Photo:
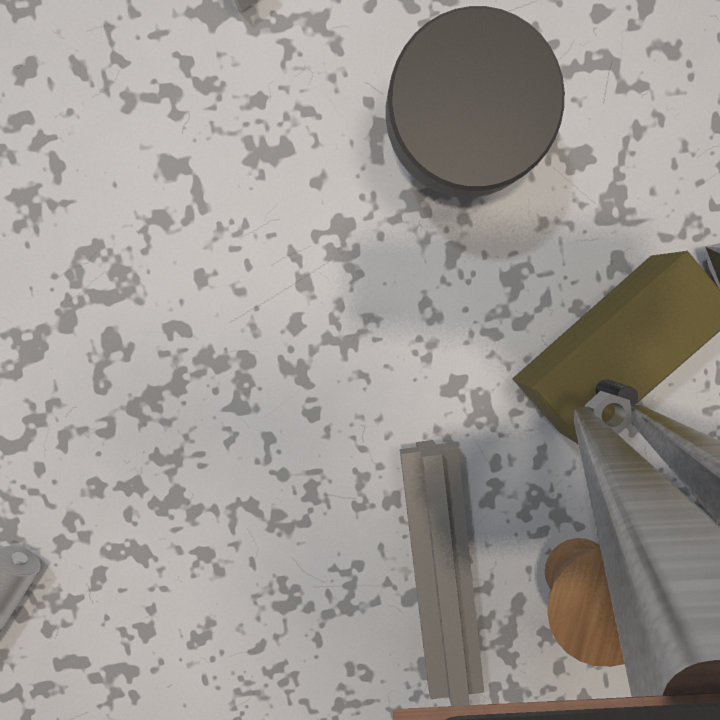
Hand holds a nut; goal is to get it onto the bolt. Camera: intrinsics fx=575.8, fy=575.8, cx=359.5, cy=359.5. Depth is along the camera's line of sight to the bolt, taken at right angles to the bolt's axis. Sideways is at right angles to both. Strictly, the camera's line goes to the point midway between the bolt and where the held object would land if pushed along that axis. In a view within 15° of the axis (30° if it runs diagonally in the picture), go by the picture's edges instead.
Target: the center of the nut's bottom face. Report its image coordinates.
(603, 410)
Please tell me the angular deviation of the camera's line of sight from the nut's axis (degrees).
30°
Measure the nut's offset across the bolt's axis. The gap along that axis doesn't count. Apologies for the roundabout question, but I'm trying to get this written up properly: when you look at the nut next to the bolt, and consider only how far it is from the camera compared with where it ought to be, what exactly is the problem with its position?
It's too close to the camera
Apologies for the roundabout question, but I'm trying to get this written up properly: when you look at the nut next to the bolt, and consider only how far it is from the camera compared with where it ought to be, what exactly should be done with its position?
Move it farther from the camera
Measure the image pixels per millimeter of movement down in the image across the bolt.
3.8
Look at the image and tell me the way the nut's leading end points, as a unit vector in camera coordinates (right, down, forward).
[-0.08, -0.11, 0.99]
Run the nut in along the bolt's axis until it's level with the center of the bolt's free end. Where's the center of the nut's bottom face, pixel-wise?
(601, 409)
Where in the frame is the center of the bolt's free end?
(628, 397)
